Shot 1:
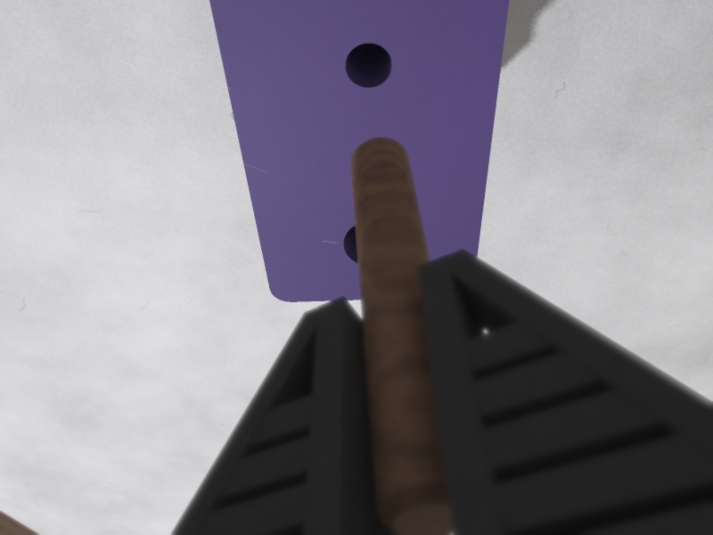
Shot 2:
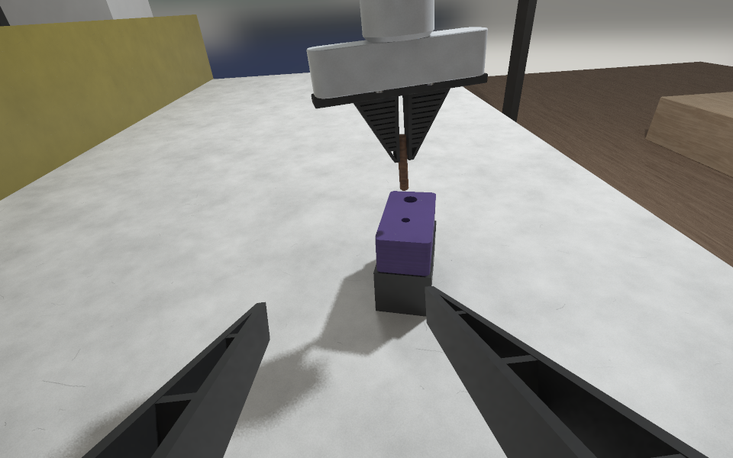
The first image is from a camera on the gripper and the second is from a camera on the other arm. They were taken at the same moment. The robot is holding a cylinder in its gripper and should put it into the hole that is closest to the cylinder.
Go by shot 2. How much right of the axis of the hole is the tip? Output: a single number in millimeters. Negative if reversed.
-1.1
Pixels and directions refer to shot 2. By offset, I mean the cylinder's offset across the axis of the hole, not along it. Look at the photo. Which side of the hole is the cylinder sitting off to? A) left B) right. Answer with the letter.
A
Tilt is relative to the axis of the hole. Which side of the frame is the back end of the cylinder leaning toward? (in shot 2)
Left
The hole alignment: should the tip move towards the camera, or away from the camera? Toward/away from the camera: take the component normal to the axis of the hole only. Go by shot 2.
away
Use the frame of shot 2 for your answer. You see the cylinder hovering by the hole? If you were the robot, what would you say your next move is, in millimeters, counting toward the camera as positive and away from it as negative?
-2.0 mm
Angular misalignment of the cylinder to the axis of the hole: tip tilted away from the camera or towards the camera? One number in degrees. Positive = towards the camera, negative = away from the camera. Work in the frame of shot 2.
-0.8
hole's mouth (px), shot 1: [368, 66]
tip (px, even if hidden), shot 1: [379, 158]
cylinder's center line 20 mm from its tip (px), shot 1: [395, 273]
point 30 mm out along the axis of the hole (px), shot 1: [372, 177]
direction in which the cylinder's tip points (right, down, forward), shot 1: [-0.05, -0.67, 0.74]
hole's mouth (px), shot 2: [405, 220]
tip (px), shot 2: [404, 189]
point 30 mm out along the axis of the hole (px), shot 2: [405, 187]
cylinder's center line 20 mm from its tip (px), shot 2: [403, 165]
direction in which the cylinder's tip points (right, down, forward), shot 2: [0.11, 0.84, 0.54]
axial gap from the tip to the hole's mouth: 29.3 mm
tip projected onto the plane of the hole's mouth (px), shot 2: [404, 221]
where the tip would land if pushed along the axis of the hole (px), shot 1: [374, 52]
